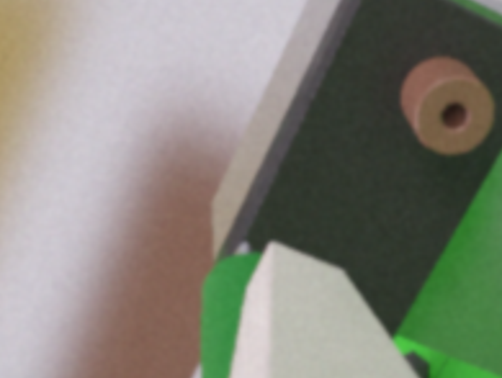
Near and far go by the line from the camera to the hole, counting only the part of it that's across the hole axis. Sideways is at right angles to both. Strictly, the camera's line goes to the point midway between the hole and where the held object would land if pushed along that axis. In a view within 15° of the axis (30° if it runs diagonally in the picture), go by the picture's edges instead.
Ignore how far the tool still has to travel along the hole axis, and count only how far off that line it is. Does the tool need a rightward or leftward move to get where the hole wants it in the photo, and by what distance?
Rightward, 31 mm

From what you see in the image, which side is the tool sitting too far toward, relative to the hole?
The left

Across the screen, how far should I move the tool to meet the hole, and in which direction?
31 mm to the right

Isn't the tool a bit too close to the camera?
No

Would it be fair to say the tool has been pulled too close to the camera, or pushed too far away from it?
pushed

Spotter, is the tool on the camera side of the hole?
No
